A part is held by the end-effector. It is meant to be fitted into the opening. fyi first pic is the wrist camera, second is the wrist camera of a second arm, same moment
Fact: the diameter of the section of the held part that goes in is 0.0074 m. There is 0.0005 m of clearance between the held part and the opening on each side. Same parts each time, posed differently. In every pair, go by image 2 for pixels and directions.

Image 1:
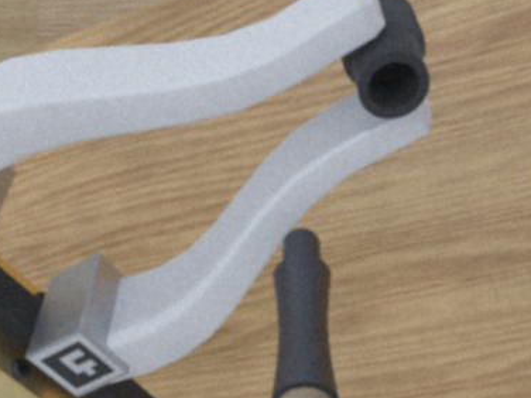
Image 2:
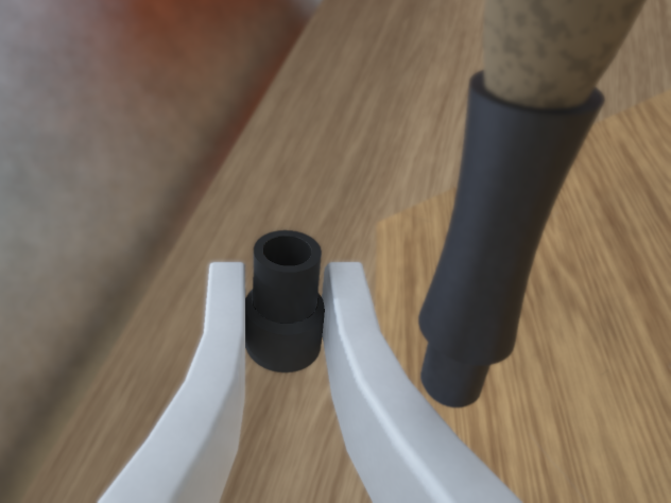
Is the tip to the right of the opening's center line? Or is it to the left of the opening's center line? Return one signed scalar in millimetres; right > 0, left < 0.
+25.7

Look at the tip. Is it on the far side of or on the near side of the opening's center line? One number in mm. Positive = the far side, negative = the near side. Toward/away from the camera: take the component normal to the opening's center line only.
-23.1

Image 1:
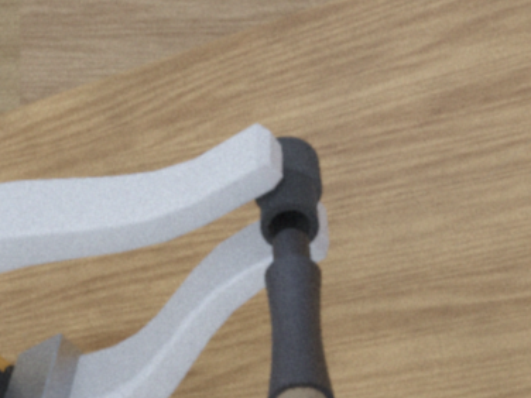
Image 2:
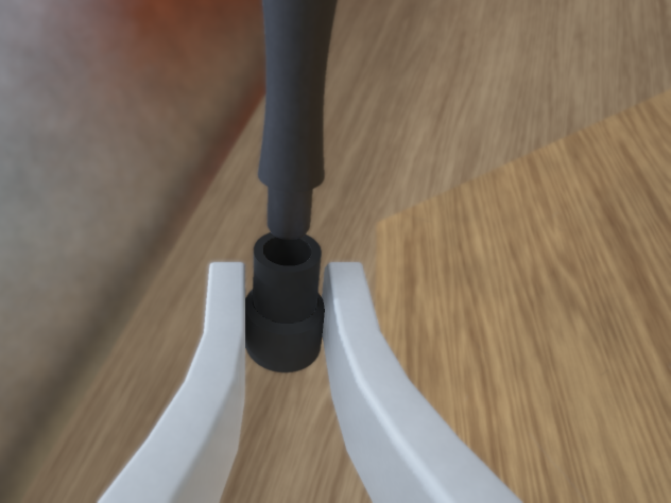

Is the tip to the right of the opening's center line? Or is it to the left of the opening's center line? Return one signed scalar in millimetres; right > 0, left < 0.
0.0

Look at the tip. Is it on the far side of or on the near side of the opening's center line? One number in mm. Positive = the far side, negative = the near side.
0.0
